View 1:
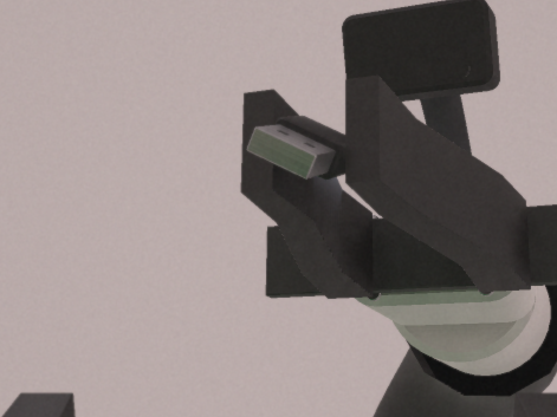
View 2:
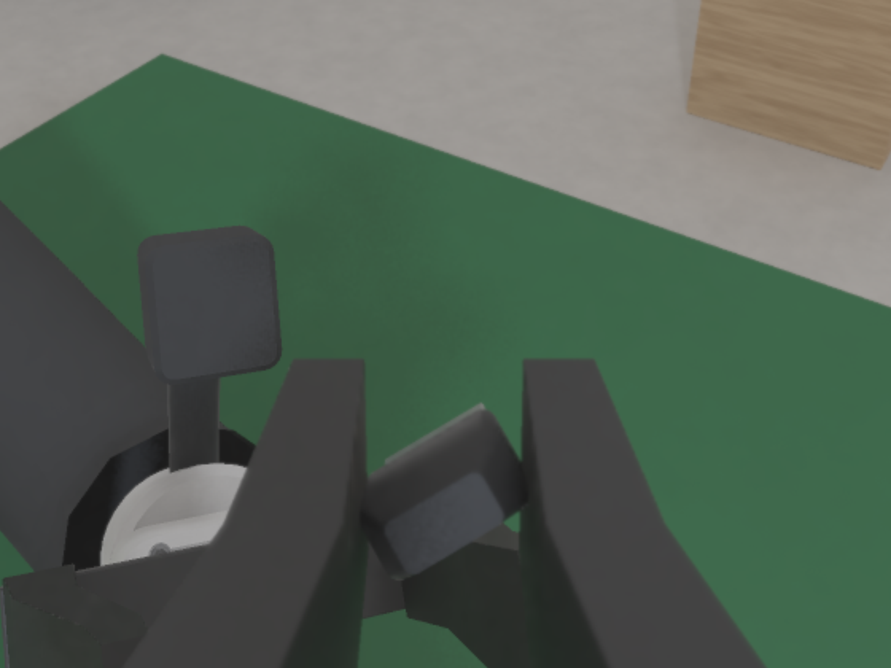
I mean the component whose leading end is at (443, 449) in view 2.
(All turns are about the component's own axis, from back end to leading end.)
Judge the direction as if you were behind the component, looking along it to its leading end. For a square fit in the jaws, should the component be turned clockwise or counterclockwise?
clockwise
